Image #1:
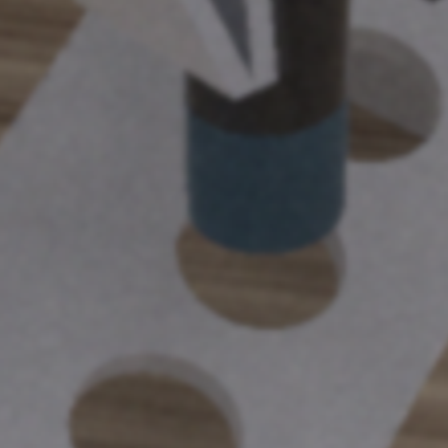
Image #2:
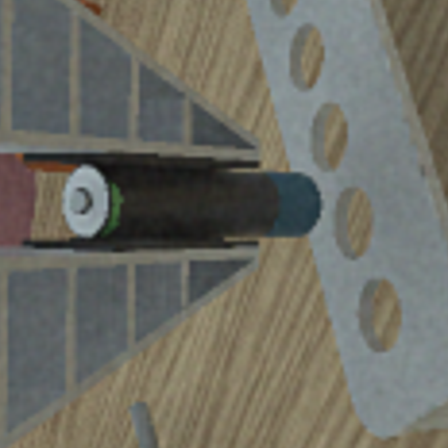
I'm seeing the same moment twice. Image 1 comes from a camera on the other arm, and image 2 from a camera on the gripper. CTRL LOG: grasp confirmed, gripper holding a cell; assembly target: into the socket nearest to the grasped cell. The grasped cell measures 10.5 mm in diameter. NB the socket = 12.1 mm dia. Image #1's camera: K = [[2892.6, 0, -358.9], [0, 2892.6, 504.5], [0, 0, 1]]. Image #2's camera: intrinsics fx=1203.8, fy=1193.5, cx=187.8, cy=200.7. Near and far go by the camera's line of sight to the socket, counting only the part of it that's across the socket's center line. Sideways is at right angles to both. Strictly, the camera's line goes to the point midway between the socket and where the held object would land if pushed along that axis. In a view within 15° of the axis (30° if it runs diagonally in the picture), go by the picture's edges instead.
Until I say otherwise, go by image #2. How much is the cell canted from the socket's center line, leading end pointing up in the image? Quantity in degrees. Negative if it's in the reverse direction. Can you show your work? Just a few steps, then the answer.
Leading end at [297, 204]
30 mm back along its center line: [161, 202]
If it were straight, that would be at [123, 202]
The difference has a component of 0.4 px down in the image
At about 6.79 px/mm, that's 0.4 / 6.79 = 0.1 mm
Its tail end leans asin(0.1 / 30) = 0° that way
=> 0

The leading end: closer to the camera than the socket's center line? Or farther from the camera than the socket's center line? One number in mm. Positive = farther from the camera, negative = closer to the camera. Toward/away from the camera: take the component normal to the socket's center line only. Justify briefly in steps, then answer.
Image #2: leading end at [297, 204], socket at [352, 222]
Image #1: leading end at [265, 207], socket at [261, 256]
Let g be the gap along the axis, d the offset away from image #2's camera, and s the offset downward in image #2
s ≈ -2.8 mm
In image #2 it looks 8.7 mm out along the axis: 0.85 g + 0.53 d = 8.7
In image #1 it looks 3.1 mm out along the axis: 0.56 g - 0.5 d + 0.66 s = 3.1
Solving: g = 9.7 mm, d = 0.9 mm
=> 0.9

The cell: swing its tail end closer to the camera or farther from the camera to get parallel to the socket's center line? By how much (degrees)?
Farther, 20°
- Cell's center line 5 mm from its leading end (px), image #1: [265, 150]
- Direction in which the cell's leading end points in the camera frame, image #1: [0.15, 0.69, 0.71]
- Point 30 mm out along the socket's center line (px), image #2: [184, 221]
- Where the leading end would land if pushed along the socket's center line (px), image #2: [349, 205]
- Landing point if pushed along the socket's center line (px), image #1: [236, 282]
